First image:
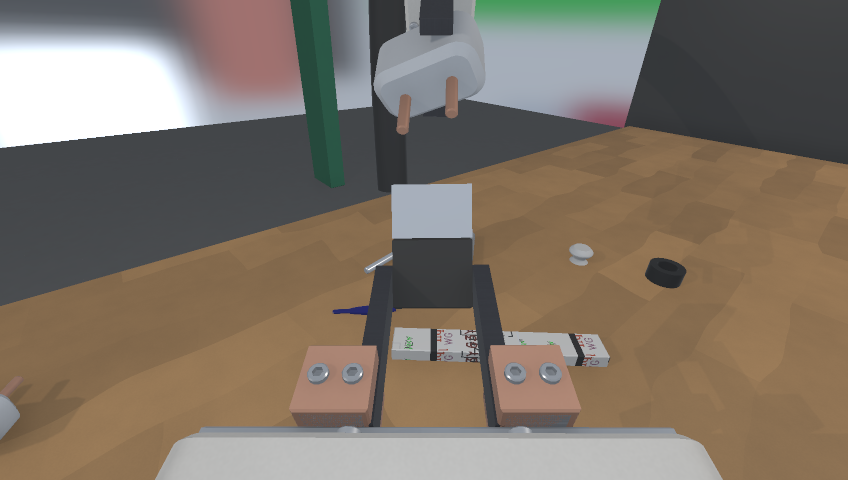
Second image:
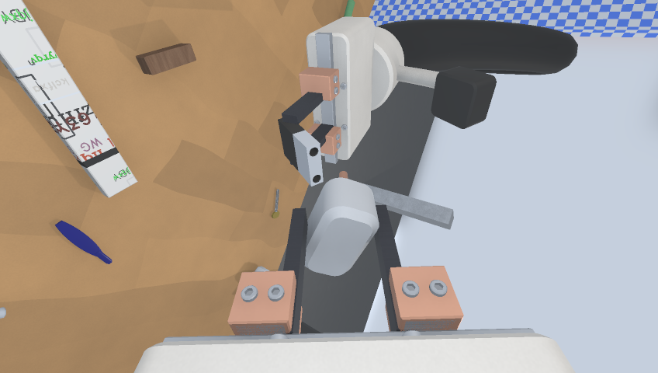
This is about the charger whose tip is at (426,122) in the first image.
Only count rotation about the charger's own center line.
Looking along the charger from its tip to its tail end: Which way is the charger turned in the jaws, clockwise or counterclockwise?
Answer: Counterclockwise
